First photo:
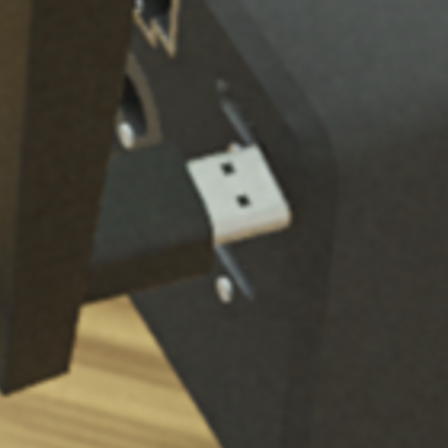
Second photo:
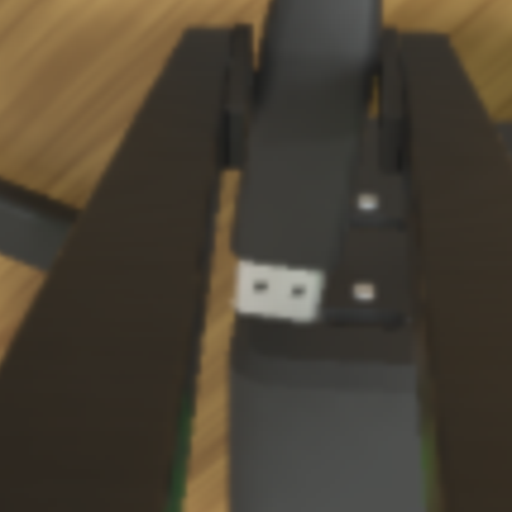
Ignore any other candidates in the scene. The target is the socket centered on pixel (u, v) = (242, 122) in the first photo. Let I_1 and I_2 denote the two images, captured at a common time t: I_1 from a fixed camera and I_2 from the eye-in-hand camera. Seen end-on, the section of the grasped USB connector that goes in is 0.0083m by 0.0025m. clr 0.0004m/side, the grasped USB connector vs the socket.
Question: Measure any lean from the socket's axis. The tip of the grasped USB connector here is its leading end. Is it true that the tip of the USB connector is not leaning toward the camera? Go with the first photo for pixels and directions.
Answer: No
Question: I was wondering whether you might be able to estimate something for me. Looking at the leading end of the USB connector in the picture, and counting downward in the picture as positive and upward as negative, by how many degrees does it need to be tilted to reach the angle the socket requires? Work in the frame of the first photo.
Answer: -5°
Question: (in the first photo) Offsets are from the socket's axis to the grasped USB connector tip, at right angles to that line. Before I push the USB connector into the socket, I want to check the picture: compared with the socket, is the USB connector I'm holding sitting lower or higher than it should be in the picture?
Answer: lower
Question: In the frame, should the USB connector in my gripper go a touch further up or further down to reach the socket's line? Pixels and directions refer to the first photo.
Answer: up
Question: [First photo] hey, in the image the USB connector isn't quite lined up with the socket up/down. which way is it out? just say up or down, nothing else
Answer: down
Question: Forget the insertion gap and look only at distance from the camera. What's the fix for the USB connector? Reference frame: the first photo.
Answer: Move it away from the camera.
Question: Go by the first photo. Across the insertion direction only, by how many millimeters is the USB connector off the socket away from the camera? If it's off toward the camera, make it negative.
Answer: -6.7 mm
